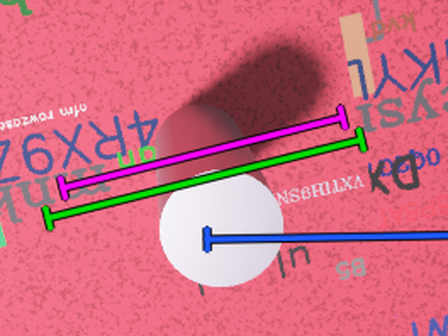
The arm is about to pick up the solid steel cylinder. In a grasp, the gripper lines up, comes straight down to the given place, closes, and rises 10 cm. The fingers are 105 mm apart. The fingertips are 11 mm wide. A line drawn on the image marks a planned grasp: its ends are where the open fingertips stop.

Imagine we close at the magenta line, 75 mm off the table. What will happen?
It slips out as the fingers close.
